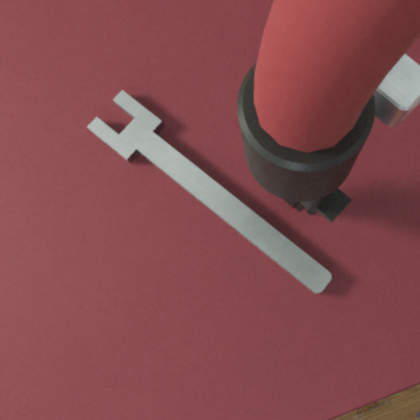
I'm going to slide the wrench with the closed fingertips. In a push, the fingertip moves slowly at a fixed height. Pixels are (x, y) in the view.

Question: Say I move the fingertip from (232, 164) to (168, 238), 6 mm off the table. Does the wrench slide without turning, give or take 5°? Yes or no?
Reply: No
